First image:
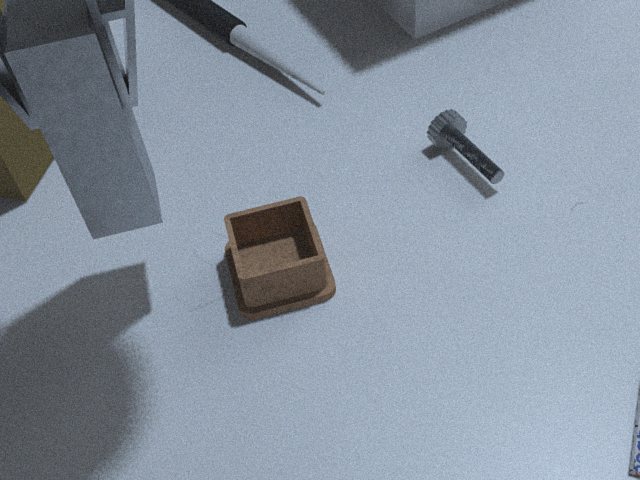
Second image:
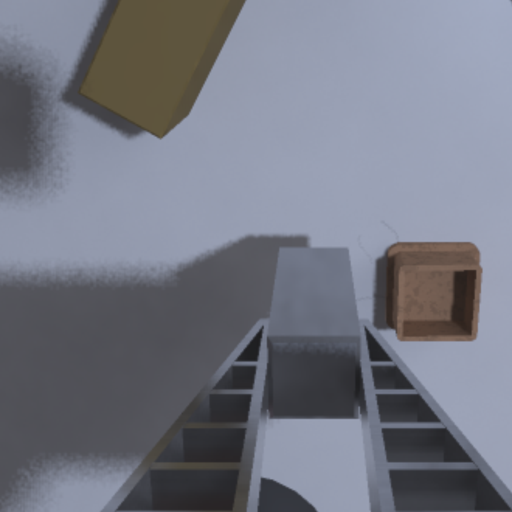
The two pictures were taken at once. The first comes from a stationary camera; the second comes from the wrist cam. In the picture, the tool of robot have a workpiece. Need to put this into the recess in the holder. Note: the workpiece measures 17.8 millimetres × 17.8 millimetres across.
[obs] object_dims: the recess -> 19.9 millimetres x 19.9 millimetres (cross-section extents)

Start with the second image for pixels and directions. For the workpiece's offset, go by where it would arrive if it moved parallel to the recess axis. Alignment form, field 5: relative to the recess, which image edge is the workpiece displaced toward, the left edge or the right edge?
Left edge
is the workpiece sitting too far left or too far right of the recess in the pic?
too far left
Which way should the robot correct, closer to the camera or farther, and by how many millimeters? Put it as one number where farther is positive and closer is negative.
+19.5 mm
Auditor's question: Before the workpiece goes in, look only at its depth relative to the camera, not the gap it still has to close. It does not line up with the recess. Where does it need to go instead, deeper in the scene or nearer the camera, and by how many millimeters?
Deeper in the scene, 19.5 mm
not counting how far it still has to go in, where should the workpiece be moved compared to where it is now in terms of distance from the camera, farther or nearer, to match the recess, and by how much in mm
farther, 19.5 mm
